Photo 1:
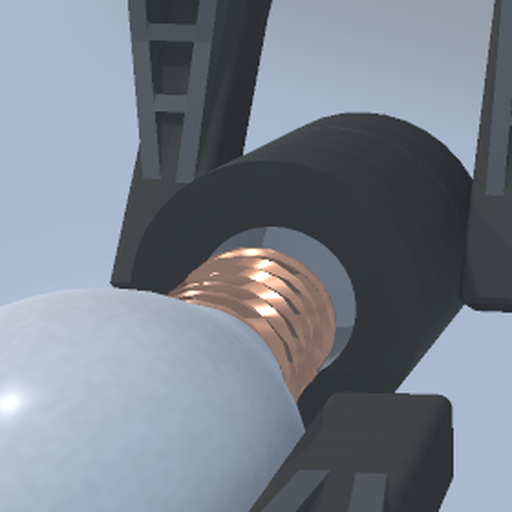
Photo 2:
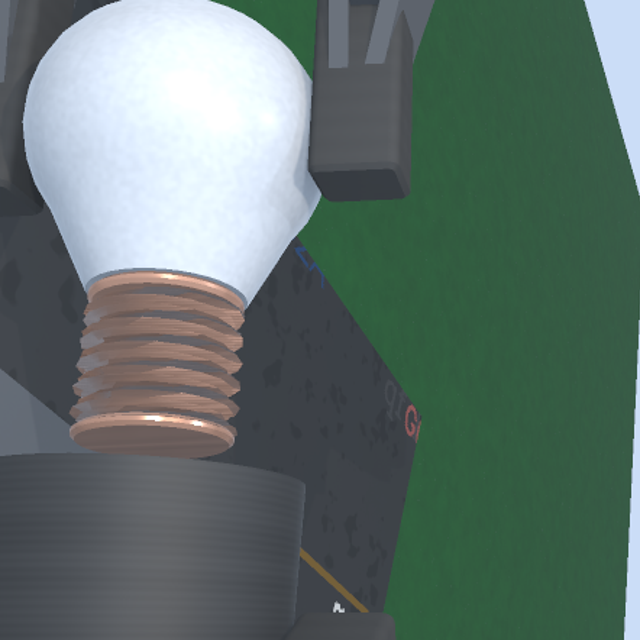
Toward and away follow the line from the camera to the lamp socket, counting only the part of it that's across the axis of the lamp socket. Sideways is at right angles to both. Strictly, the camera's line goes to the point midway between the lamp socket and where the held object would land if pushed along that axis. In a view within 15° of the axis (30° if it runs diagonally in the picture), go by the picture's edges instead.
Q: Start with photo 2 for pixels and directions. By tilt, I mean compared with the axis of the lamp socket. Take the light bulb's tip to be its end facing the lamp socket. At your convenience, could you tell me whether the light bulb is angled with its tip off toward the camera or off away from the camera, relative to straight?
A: Toward

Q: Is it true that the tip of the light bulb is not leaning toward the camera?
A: No
